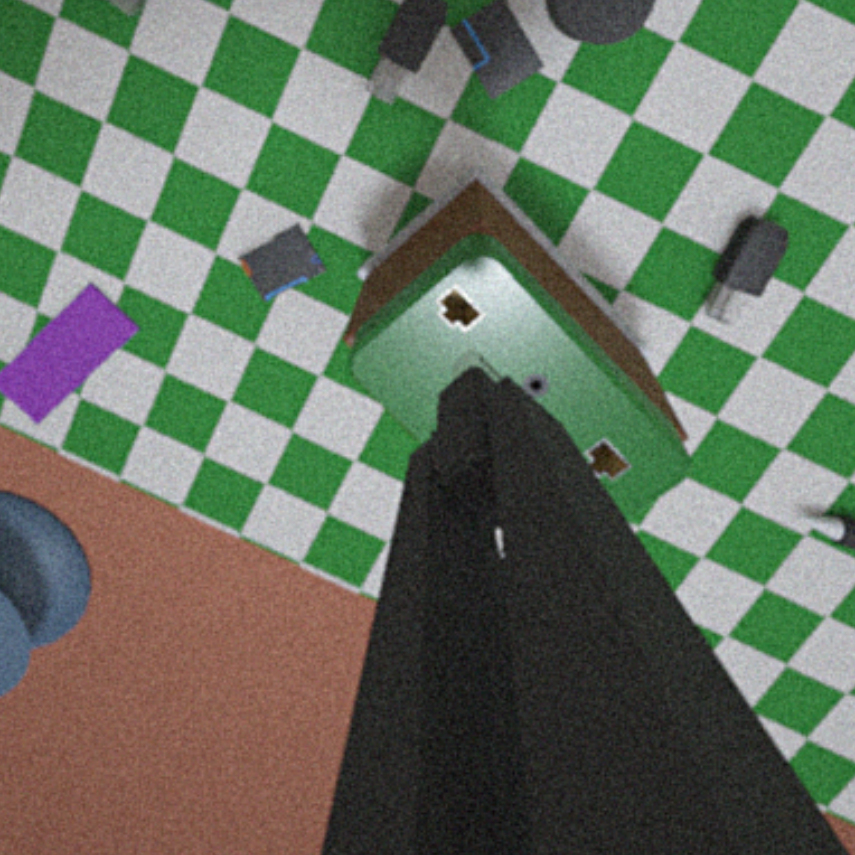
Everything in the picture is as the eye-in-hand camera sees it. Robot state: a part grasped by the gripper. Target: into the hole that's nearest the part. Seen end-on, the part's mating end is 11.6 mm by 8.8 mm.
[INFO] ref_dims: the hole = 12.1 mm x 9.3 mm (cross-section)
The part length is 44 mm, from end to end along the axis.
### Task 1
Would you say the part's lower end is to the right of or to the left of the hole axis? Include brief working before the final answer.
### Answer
Leading end at [479, 371], hole at [460, 308]
Gap along the axis ≈ 40.0 mm
Pushed straight in, it lands at [475, 303]
Its miss has a component of 15.4 px right
Scale that way ≈ 3.39 px/mm
Offset = 15.4 / 3.39 = 4.5 mm
Answer: right

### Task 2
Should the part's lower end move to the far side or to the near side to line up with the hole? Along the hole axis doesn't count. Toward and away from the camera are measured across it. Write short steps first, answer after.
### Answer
Leading end at [479, 371], hole at [460, 308]
Gap along the axis ≈ 40.0 mm
Pushed straight in, it lands at [475, 303]
Its miss has a component of 4.9 px to the near side
Scale that way ≈ 3.14 px/mm
Offset = 4.9 / 3.14 = 1.6 mm
Answer: far side

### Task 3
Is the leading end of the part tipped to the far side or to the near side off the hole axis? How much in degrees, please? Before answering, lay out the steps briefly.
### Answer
Leading end at [479, 371]
30 mm back along its center line: [485, 447]
If it were straight, that would be at [483, 448]
The difference has a component of 1.6 px to the near side
At about 4.51 px/mm, that's 1.6 / 4.51 = 0.4 mm
Its rear end leans asin(0.4 / 30) = 1° that way, so its leading end points to the far side
Answer: 1 deg to the far side

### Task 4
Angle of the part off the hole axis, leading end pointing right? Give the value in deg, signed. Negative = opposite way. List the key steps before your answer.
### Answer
Leading end at [479, 371]
30 mm back along its center line: [485, 447]
If it were straight, that would be at [483, 448]
The difference has a component of 2.5 px right
At about 5.17 px/mm, that's 2.5 / 5.17 = 0.5 mm
Its rear end leans asin(0.5 / 30) = 1° that way, so its leading end points left
Answer: -1
